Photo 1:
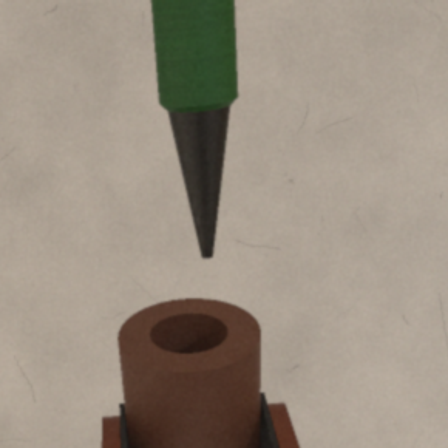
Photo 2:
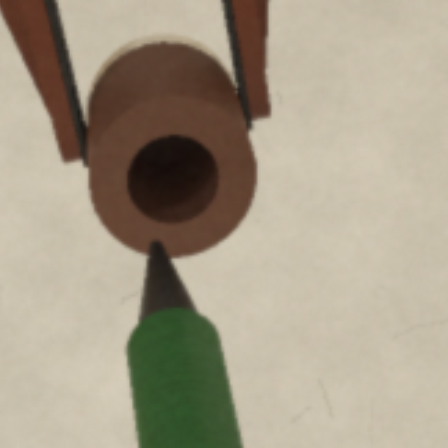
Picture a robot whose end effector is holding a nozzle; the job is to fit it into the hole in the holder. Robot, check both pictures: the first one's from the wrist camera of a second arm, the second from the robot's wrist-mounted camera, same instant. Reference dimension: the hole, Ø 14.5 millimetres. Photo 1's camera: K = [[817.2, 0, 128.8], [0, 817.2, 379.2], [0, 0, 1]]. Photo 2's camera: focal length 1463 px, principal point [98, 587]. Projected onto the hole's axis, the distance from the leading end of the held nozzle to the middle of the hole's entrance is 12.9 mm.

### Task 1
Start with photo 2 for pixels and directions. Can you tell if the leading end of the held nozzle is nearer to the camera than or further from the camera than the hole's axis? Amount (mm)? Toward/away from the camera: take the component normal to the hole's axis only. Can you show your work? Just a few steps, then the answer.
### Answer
Photo 2: tip at [156, 246], hole at [172, 180]
Photo 1: tip at [207, 256], hole at [188, 332]
Let g be the gap along the axis, d the offset away from photo 2's camera, and s the offset to the right in photo 2
s ≈ -3.9 mm
In photo 2 it looks 9.1 mm out along the axis: 0.37 g + 0.93 d + 0.02 s = 9.1
In photo 1 it looks 13.5 mm out along the axis: 0.86 g + 0.51 d = 13.5
Solving: g = 12.9 mm, d = 4.7 mm
Final answer: Further, 4.7 mm
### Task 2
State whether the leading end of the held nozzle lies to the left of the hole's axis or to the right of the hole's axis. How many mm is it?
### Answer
Left, 3.9 mm
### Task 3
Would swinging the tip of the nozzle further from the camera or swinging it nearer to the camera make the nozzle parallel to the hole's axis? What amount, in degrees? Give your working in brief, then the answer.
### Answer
If it were straight, the nozzle would be seen about 24° from end-on
It's seen about 31° from end-on
Its tail end leans 31 - 24 = 7° further from the camera, so its tip points nearer to the camera
Final answer: Further, 7°
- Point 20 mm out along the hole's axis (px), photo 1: [184, 232]
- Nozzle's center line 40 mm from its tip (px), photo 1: [193, 15]
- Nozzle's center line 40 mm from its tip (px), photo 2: [182, 404]
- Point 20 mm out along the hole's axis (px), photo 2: [181, 232]
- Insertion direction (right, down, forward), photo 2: [-0.02, -0.60, 0.80]
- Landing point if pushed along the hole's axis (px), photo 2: [152, 212]
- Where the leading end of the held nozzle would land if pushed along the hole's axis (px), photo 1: [209, 318]
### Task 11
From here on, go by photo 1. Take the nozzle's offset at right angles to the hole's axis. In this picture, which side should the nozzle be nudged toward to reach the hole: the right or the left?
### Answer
It should be nudged toward the left.
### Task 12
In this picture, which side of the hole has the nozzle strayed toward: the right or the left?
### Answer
It has strayed toward the right.
